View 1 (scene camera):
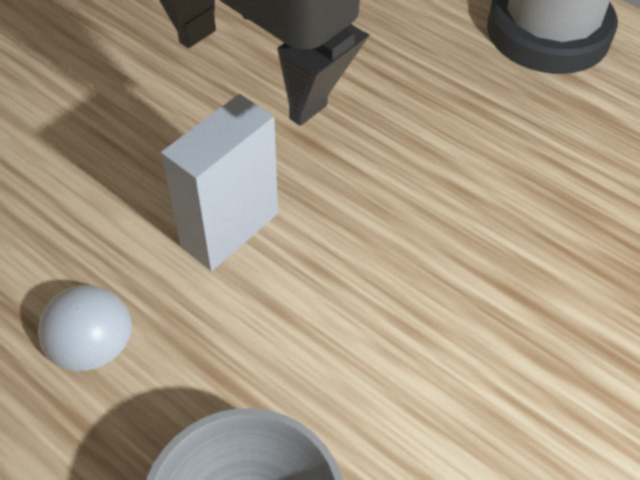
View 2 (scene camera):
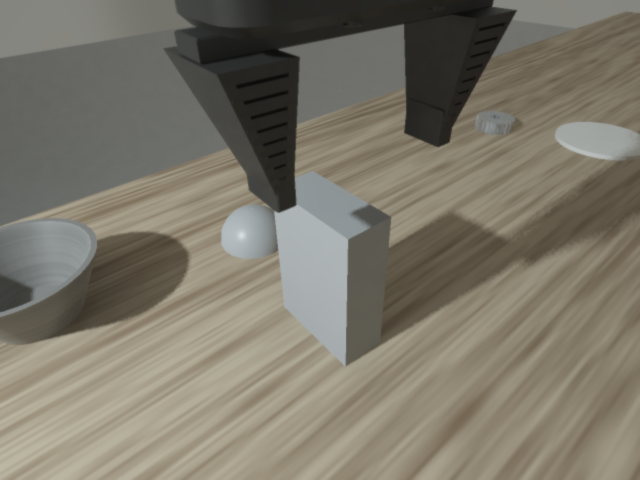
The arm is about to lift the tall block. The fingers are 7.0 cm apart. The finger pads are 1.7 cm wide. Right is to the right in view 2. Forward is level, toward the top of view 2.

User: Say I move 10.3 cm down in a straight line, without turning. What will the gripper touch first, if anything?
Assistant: The tall block
